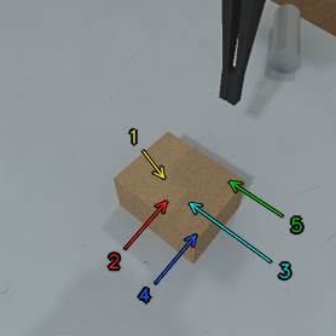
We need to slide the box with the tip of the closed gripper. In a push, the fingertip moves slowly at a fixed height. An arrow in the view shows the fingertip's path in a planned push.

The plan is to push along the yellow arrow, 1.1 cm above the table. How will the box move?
It slides along with almost no turn.
